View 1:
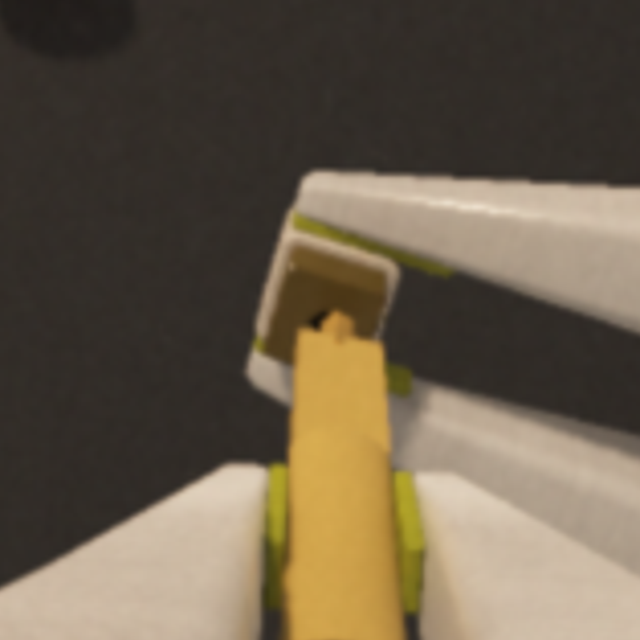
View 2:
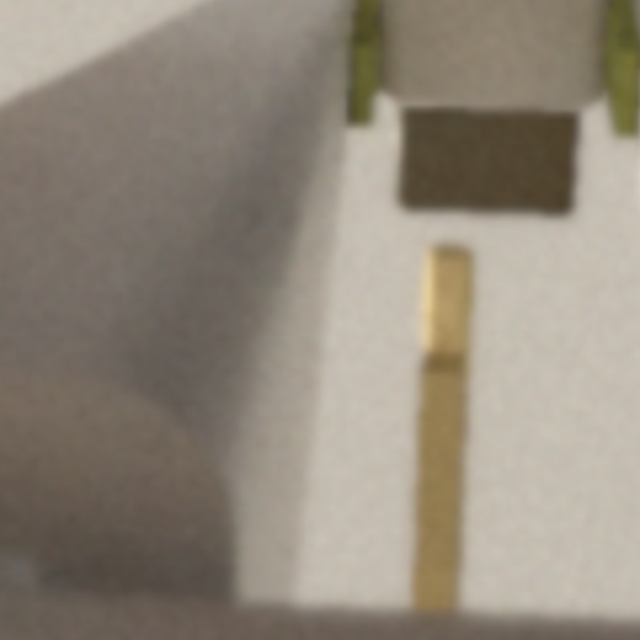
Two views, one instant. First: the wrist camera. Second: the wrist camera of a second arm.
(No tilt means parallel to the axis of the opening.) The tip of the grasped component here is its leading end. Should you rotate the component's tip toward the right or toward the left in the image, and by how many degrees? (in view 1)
Toward the right, 2.6°
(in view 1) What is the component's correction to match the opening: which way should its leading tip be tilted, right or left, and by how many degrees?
Right, 2.6 degrees
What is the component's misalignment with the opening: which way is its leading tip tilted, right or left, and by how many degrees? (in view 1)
Left, 2.6 degrees
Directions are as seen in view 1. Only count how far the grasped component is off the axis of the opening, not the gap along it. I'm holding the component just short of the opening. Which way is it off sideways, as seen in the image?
Right.
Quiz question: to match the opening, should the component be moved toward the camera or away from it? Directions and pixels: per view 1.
Away from it
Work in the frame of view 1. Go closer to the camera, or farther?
Farther.
